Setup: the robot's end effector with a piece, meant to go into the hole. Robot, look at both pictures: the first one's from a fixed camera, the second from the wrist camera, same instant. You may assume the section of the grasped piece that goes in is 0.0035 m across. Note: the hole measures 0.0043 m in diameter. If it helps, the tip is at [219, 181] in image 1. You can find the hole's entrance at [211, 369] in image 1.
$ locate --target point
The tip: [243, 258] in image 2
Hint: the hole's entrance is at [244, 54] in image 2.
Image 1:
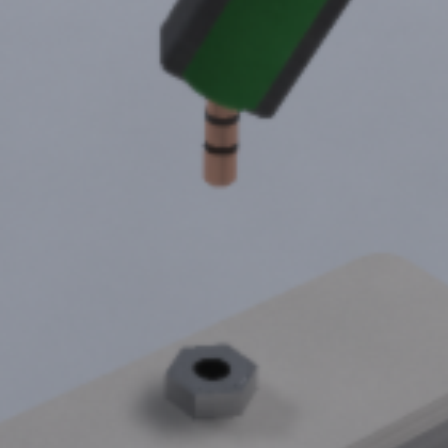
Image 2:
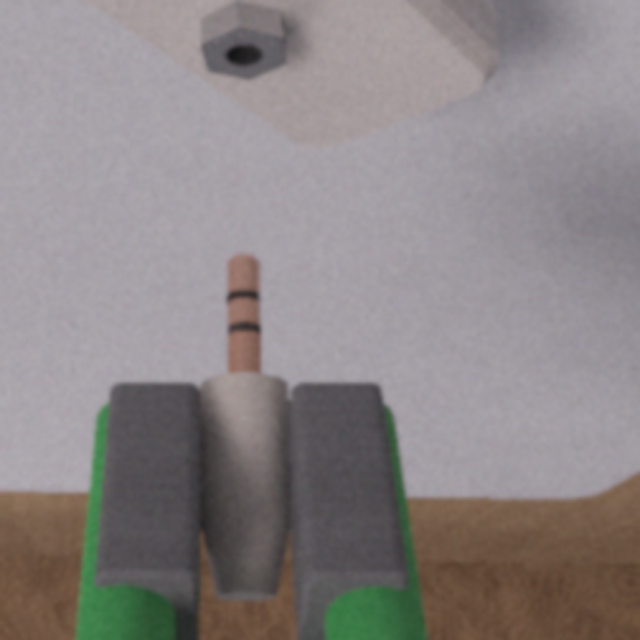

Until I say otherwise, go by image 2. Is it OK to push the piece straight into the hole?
Yes. It's lined up and straight, so slide it straight in.
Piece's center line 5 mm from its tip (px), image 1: [221, 140]
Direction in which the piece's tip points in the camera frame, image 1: [-0.05, 0.85, 0.52]
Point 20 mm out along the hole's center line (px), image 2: [245, 221]
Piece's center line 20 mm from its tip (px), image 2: [244, 443]
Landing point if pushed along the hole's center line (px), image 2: [241, 54]
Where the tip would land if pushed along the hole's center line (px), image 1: [211, 367]
